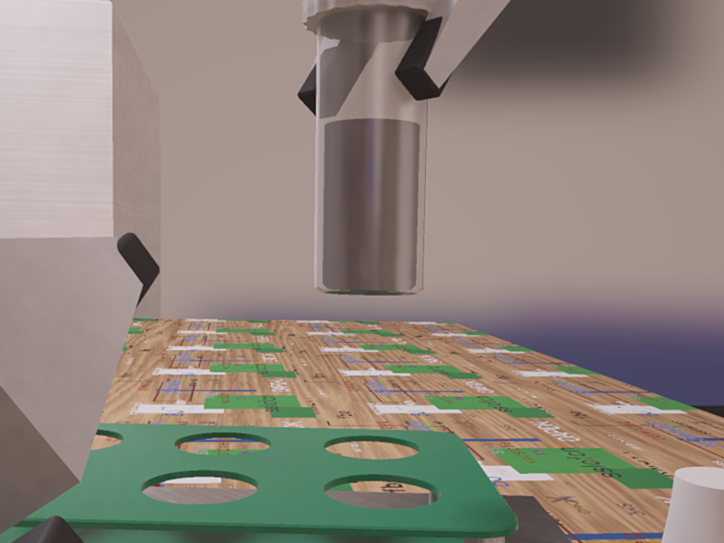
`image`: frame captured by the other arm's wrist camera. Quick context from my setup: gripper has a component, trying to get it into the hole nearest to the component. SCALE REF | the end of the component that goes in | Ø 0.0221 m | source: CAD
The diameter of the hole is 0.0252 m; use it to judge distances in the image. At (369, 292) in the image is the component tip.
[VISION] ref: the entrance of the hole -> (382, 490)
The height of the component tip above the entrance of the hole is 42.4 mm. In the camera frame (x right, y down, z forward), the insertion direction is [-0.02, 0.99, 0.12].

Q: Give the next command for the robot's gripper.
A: Shift the component 4.0 mm right and 5.9 mm farther from the camera. Then push it straight in.
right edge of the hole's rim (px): (441, 493)
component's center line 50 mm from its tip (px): (373, 35)
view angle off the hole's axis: 73°
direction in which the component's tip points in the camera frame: [-0.01, 0.99, 0.11]
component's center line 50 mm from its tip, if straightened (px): (376, 35)
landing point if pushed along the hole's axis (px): (362, 497)
